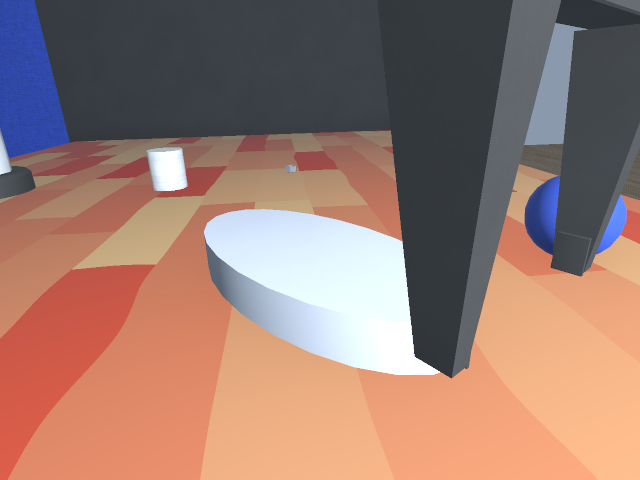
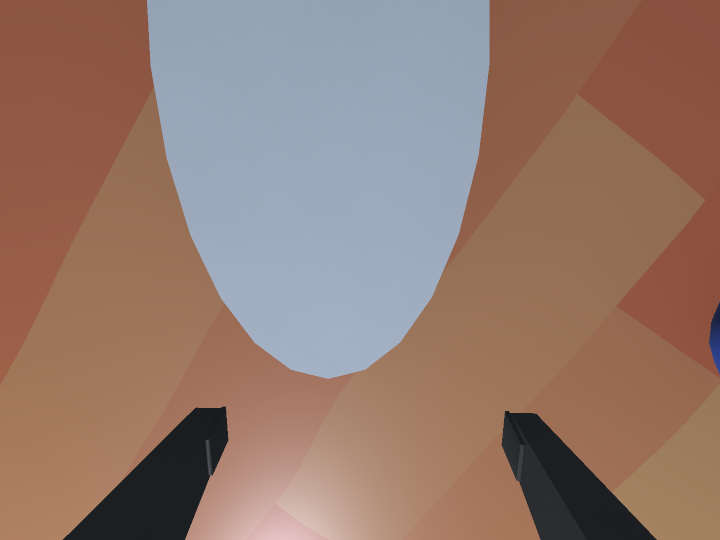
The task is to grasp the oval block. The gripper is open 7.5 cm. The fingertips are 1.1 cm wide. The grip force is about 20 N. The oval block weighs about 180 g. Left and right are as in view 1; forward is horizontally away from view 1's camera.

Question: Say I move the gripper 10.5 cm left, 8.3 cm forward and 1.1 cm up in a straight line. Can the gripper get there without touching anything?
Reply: Yes.
